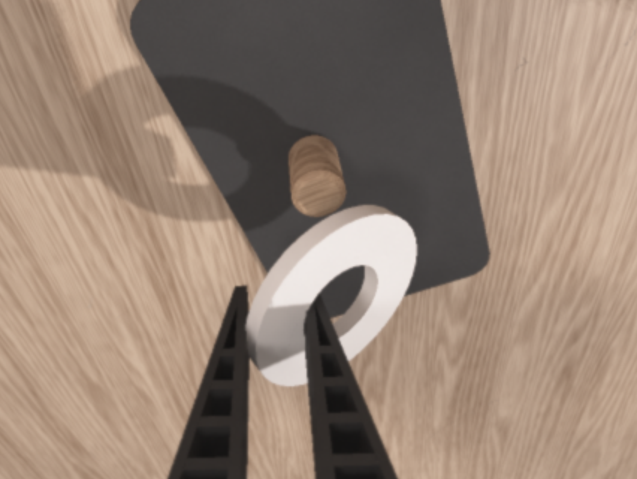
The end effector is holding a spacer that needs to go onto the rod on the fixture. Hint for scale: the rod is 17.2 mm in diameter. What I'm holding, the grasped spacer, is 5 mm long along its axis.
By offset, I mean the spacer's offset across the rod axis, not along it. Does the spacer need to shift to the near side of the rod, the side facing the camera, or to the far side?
near
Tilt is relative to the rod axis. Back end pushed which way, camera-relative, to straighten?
Toward the camera.
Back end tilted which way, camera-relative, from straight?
Away from the camera.
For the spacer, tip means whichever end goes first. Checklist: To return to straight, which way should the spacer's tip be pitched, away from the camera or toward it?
The tip should be pitched 7° away from the camera.
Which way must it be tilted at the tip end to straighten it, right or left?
right
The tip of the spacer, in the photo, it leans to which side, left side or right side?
left
